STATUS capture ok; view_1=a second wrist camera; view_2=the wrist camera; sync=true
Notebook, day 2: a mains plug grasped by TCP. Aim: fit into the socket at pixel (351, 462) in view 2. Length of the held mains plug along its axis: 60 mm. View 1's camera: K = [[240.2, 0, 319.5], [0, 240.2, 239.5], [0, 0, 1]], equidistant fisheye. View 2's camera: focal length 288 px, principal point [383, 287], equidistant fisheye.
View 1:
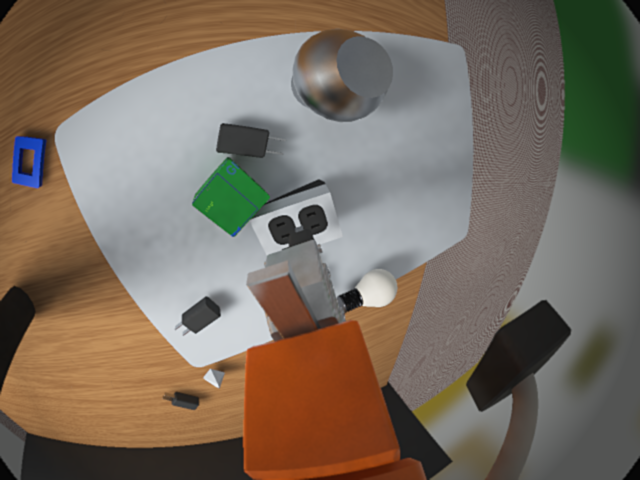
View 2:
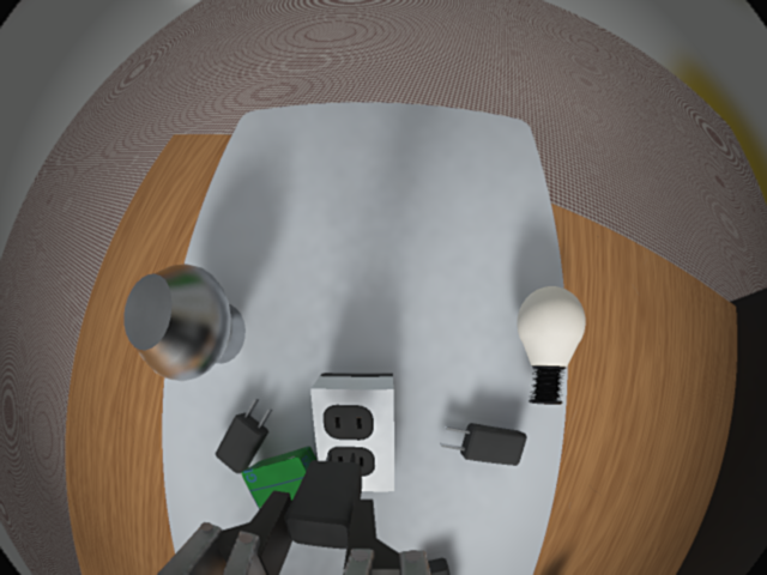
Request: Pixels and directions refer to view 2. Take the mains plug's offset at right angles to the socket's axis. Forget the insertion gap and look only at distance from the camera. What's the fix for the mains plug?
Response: Move it away from the camera.
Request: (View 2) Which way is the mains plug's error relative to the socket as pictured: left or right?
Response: Left
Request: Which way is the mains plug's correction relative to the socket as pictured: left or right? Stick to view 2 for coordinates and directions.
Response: Right
